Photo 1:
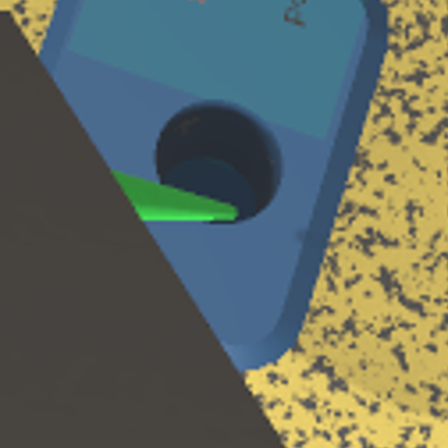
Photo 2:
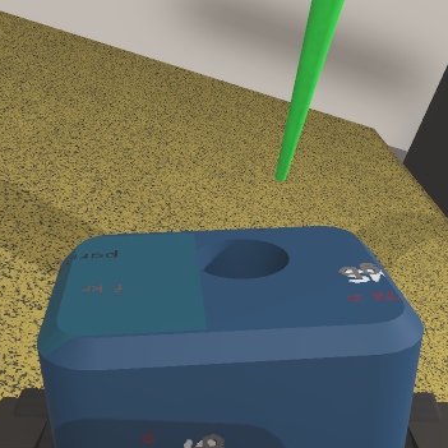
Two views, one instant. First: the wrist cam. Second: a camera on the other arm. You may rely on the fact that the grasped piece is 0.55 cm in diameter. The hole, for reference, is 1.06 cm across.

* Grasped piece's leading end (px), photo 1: (229,212)
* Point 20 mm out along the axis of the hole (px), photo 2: (242,64)
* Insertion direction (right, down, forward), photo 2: [0.01, 0.88, 0.48]
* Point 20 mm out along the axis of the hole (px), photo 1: (225,135)
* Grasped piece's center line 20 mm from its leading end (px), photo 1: (144,200)

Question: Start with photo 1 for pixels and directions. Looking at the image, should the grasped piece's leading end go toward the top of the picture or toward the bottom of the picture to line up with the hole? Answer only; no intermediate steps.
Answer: Up

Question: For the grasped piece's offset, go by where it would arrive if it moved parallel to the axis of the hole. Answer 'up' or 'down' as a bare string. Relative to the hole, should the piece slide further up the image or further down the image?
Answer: up
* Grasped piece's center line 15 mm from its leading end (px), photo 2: (317,39)
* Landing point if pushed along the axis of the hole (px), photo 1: (226,219)
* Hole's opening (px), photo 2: (241,257)
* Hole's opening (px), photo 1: (218,161)
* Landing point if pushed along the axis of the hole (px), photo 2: (277,248)
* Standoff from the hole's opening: 8.2 mm

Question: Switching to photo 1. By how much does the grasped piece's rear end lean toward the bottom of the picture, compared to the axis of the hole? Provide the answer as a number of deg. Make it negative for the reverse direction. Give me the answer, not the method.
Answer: 1

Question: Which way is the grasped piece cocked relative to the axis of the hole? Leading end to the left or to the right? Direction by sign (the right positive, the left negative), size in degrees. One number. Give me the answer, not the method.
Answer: 19

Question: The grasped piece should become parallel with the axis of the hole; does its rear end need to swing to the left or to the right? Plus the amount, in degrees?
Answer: Right, 19 degrees
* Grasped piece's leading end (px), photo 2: (280,178)
